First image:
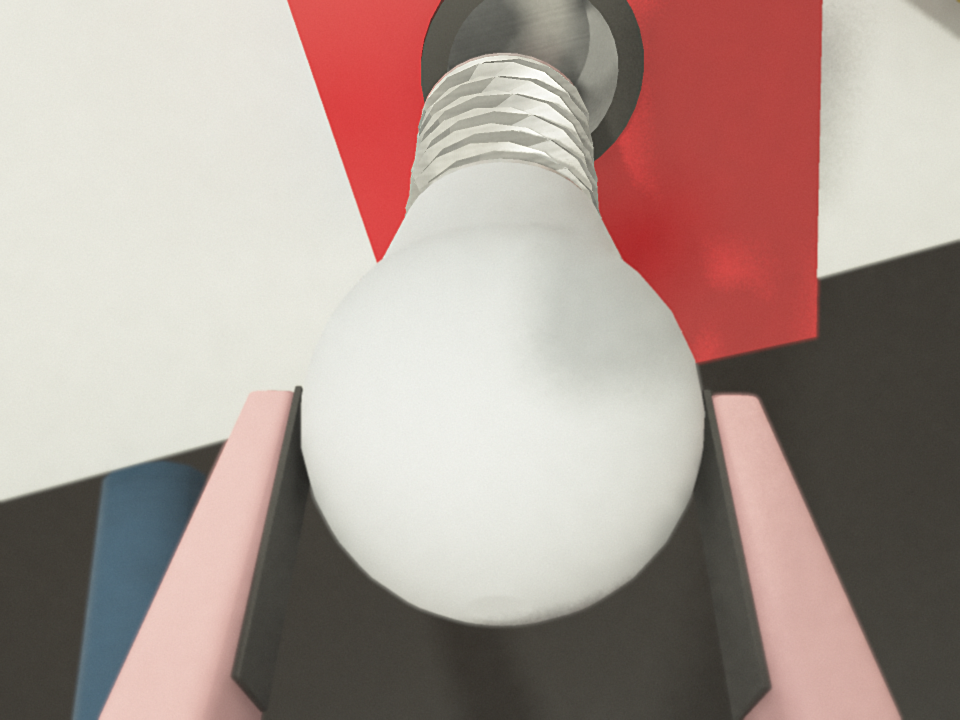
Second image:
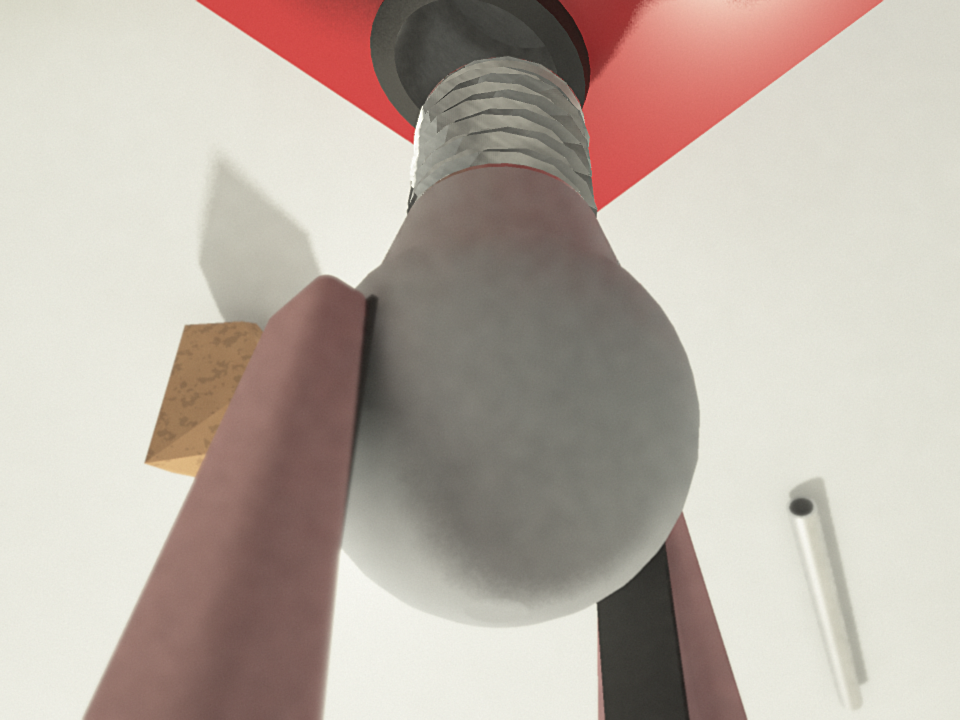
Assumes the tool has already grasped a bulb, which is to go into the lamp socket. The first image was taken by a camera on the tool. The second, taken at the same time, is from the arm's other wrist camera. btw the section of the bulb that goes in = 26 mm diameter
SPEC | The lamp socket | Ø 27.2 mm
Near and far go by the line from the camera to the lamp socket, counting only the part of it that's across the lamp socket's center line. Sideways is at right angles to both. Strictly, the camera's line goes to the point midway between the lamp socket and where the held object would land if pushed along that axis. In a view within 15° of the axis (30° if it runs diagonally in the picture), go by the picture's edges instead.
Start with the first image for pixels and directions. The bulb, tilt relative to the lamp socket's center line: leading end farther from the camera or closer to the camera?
closer

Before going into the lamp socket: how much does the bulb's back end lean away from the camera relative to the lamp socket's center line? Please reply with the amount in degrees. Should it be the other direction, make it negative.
15

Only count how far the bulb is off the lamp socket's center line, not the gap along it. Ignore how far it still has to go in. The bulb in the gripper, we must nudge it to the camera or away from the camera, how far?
To the camera, 3 mm.

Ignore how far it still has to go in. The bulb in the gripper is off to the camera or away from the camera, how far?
Away from the camera, 3 mm.
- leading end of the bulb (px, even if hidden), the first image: (503, 128)
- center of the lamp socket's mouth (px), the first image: (532, 76)
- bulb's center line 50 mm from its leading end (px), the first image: (501, 395)
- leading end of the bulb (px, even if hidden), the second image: (501, 132)
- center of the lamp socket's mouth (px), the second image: (475, 77)
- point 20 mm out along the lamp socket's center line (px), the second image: (435, 166)
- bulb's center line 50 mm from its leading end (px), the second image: (498, 398)
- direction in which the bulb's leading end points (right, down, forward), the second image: [0.02, -0.77, 0.63]
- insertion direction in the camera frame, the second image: [0.29, -0.83, 0.48]
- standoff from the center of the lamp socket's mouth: 10 mm
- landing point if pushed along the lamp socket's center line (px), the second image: (519, 87)
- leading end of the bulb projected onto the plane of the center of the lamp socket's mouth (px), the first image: (498, 109)

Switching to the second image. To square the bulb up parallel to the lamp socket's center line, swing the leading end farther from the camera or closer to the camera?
closer

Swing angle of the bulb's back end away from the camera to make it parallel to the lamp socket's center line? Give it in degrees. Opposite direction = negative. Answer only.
14
